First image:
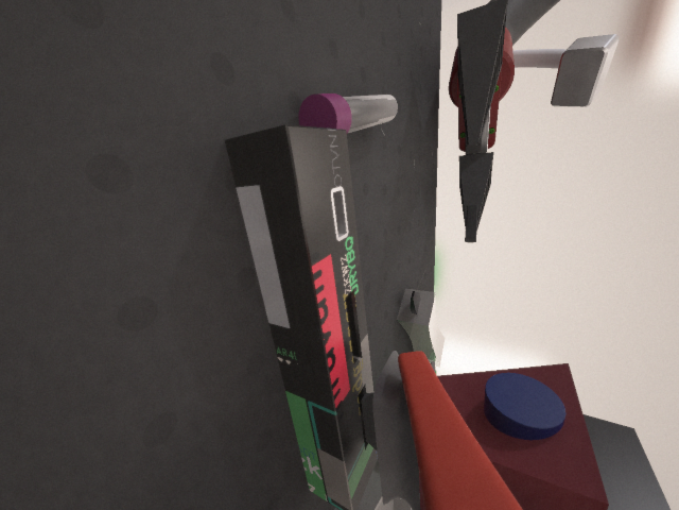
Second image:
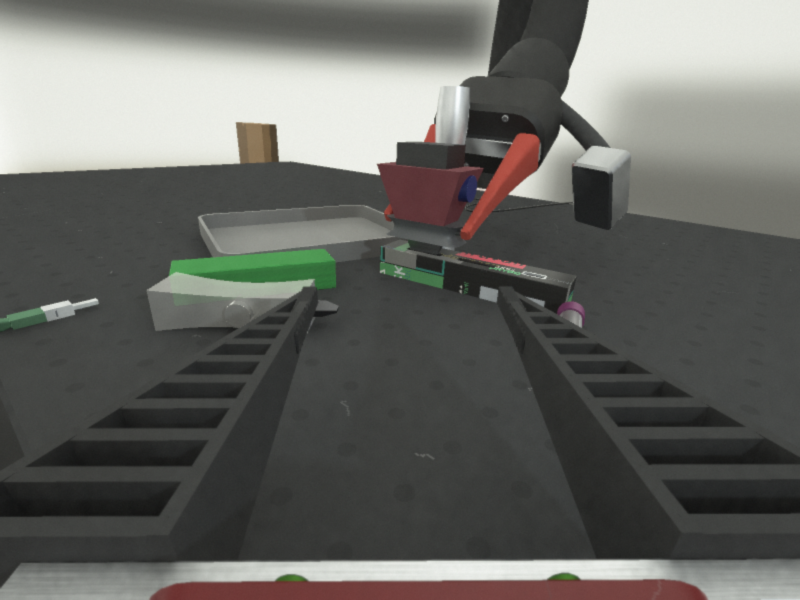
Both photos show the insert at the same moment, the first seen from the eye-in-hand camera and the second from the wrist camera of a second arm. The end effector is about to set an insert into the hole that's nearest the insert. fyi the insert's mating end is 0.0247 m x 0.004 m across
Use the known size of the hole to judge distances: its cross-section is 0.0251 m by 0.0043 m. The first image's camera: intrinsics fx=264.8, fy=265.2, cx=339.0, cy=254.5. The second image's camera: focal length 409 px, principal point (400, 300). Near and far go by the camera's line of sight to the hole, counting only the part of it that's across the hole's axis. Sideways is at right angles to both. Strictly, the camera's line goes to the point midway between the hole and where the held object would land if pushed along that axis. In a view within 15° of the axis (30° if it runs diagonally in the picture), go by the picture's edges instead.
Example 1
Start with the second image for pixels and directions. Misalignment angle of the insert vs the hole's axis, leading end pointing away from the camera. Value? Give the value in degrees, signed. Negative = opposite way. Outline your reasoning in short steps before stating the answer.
If it were straight, the insert would be seen about 73° from end-on
It's seen about 74° from end-on
Its rear end leans 74 - 73 = 1° farther from the camera, so its leading end points closer to the camera
Answer: -1
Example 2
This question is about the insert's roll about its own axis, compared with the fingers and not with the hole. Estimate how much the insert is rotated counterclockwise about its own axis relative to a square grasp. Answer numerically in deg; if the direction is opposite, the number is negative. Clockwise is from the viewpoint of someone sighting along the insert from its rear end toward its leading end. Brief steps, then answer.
Across its leading end, its midline runs from (412, 248) to (437, 254)
Square in the fingers, that would run from (412, 248) to (437, 254)
So it's rolled about 0°
Answer: 0
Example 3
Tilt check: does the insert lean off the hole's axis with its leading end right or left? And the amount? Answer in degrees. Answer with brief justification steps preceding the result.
Leading end at (424, 251)
50 mm back along its center line: (429, 175)
If it were straight, that would be at (429, 175)
The difference has a component of 0.2 px left
At about 1.57 px/mm, that's 0.2 / 1.57 = 0.1 mm
Its rear end leans asin(0.1 / 50) = 0° that way
Answer: 0 deg
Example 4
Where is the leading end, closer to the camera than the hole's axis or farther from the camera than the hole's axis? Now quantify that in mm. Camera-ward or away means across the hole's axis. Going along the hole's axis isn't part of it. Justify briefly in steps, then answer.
The second image: leading end at (424, 251), hole at (424, 251)
The first image: leading end at (365, 417), hole at (365, 417)
Let g be the gap along the axis, d the offset away from the second image's camera, and s the offset to the right in the second image
s ≈ 0.0 mm
In the second image it looks 0.2 mm out along the axis: 0.96 g + 0.29 d = 0.2
In the first image it looks 0.0 mm across the axis (down is positive): 0.99 d - 0.13 s = 0.0
Solving: g = 0.2 mm, d = 0.0 mm
Answer: 0.0 mm
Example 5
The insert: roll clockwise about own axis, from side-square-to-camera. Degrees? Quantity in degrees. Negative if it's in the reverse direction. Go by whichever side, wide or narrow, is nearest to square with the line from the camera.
28
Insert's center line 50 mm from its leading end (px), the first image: (534, 488)
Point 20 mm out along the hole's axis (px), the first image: (420, 440)
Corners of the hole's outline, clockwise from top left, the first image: (364, 386), (370, 437), (365, 447), (359, 395)
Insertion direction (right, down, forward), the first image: [-0.86, -0.06, 0.51]
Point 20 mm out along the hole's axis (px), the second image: (426, 222)
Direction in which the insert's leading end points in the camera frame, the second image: [-0.04, 0.92, 0.40]
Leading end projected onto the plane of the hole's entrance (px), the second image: (424, 251)
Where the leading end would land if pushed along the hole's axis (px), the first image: (365, 417)
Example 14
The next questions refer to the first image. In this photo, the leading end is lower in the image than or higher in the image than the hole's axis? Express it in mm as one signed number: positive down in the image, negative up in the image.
0.0
